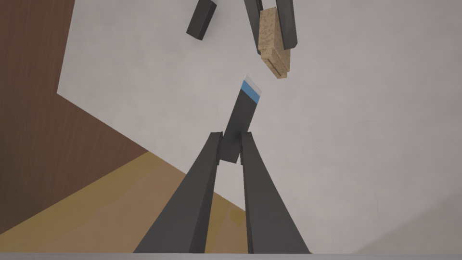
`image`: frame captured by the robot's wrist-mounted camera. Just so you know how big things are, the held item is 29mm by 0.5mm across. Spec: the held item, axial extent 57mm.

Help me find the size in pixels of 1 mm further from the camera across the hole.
0.6

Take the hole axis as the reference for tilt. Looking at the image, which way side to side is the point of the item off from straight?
Right

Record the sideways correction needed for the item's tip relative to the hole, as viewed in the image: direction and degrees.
Left, 16°

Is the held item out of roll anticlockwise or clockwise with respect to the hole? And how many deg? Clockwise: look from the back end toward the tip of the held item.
0 degrees

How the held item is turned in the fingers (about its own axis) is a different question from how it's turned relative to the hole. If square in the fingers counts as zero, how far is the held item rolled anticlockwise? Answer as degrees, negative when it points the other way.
28

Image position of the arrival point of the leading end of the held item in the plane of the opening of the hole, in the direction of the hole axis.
[255, 69]

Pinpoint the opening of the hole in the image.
[275, 68]

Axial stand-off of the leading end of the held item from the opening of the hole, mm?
9.9 mm

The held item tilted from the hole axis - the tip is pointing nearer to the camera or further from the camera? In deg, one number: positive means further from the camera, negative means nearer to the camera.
-1

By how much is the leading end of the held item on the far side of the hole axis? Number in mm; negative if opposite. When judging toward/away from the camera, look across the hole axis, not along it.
2.4

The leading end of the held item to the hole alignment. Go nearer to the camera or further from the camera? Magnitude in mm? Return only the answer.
2.4 mm nearer

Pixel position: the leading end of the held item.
[254, 83]

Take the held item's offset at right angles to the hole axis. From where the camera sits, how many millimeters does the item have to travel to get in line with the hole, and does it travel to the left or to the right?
13.3 mm, to the right

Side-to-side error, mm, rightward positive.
-13.3 mm

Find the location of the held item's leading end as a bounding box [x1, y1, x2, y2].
[246, 74, 261, 91]

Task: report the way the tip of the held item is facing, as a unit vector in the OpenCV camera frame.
[0.34, -0.94, 0.08]
